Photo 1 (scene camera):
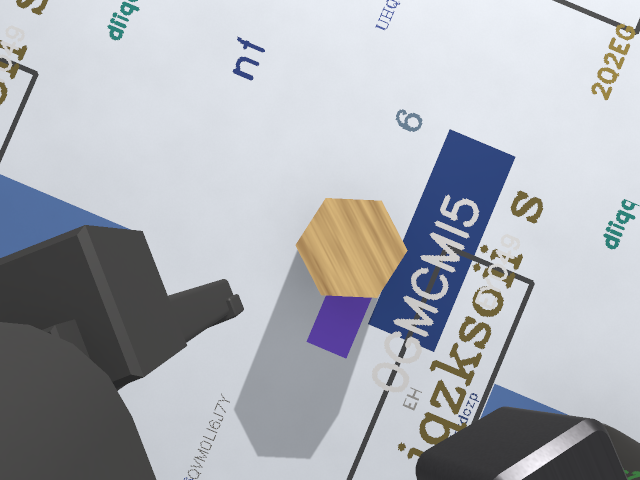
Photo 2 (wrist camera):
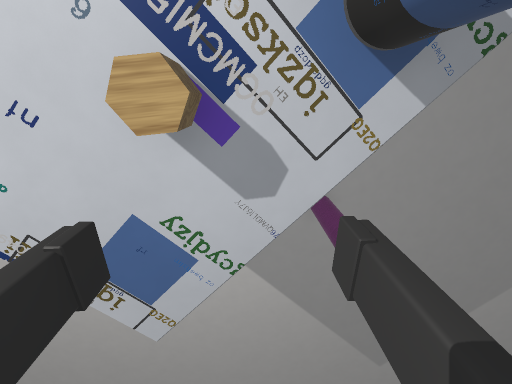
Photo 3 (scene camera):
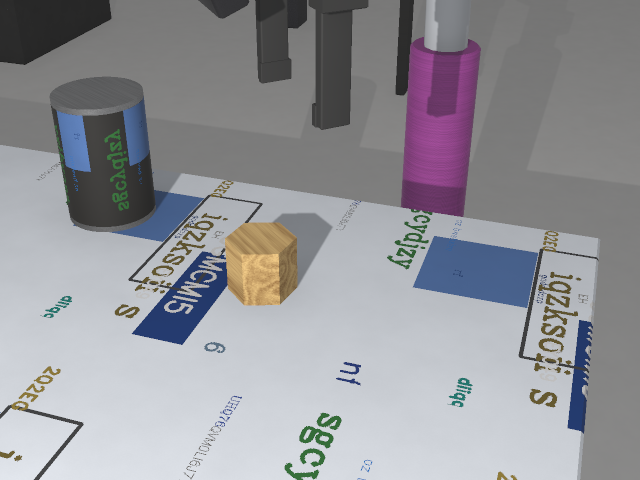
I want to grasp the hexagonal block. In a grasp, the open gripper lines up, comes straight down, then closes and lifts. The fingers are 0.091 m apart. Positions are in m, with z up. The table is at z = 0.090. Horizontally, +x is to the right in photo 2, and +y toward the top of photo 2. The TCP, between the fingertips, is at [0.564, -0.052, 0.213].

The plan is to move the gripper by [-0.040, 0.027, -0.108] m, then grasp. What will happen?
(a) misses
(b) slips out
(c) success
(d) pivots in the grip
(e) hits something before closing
b
